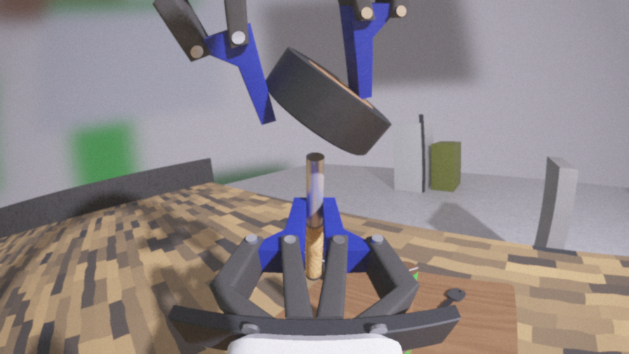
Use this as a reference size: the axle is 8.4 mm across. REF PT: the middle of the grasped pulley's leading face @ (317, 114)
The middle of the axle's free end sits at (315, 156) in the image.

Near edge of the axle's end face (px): (315, 161)
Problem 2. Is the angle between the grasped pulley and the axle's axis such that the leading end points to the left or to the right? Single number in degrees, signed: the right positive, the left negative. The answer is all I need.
-35
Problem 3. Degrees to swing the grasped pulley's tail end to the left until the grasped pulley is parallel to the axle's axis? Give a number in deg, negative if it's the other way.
35
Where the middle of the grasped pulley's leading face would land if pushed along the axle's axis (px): (316, 145)
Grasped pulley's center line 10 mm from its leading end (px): (330, 97)
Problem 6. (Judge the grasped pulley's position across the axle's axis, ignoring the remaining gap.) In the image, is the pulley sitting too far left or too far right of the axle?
Right
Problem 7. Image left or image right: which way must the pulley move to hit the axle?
Image left
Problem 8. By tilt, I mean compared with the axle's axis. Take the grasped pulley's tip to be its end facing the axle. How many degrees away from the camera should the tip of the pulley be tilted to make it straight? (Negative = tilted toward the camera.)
4°
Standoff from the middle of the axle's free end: 15.9 mm
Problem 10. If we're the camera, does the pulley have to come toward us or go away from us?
toward us
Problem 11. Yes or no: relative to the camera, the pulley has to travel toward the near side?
Yes
